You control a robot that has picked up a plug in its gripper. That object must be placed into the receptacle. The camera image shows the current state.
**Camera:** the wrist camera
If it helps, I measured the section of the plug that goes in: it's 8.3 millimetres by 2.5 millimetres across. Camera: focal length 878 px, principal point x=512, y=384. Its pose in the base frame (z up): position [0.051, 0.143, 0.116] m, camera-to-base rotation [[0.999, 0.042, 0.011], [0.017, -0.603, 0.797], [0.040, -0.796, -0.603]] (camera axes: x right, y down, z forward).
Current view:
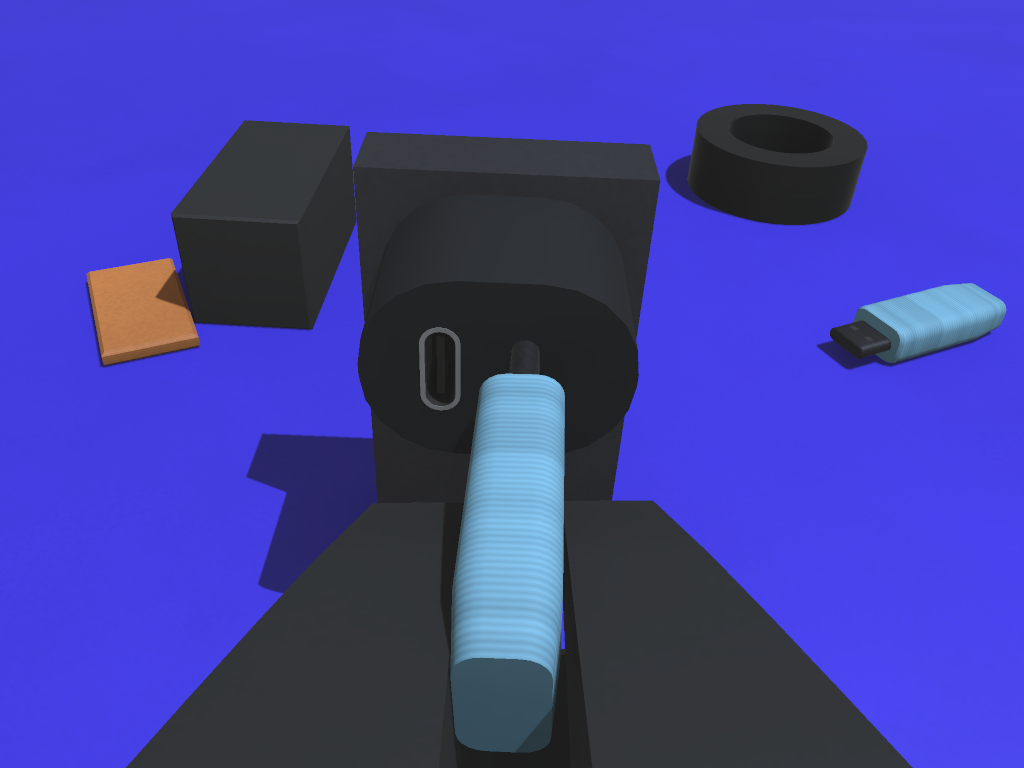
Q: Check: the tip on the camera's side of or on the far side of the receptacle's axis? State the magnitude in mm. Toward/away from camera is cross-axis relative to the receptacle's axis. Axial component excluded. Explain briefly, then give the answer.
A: Tip at x=525, y=376, receptacle at x=440, y=370
Gap along the axis ≈ 1.7 mm
Pushed straight in, it lands at x=525, y=365
Its miss has a component of 11.5 px towards the camera
Scale that way ≈ 8.6 px/mm
Offset = 11.5 / 8.6 = 1.3 mm
=> 1.3 mm to the camera's side
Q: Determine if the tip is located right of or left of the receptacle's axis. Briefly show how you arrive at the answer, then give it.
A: Tip at x=525, y=376, receptacle at x=440, y=370
Gap along the axis ≈ 1.7 mm
Pushed straight in, it lands at x=525, y=365
Its miss has a component of 85.0 px right
Scale that way ≈ 10.65 px/mm
Offset = 85.0 / 10.65 = 8.0 mm
=> right
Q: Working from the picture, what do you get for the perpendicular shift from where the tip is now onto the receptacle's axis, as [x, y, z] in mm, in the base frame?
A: [-8.0, 0.0, -1.0]
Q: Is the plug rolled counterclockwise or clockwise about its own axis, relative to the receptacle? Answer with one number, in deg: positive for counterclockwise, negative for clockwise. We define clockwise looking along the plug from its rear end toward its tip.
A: 3
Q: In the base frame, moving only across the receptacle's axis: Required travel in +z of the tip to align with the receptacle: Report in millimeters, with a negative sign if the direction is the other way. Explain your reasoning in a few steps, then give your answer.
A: Move right ≈ -8.0 mm, along [1.00, 0.00, -0.04]
Move away from the camera ≈ 1.3 mm, along [-0.04, 0.00, -1.00]
z: -8.0 × -0.04 + 1.3 × -1.0 = -1.0 mm
=> -1.0
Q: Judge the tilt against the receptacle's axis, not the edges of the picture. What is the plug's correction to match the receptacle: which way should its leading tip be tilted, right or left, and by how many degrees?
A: Left, 2 degrees
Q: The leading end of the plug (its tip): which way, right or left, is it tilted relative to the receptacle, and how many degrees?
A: Right, 2°
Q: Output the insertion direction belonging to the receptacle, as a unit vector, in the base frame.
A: [0.00, 1.00, 0.00]
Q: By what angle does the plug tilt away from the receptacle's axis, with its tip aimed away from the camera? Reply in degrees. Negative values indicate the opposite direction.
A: 0
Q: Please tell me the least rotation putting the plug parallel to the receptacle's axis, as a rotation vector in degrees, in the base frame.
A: [0, 0, 2]
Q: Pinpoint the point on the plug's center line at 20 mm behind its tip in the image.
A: x=514, y=537
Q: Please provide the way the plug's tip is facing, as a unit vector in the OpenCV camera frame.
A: [0.05, -0.60, 0.80]
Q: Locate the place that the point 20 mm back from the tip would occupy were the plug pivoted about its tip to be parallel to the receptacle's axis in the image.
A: x=524, y=537
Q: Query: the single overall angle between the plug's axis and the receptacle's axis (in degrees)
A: 2
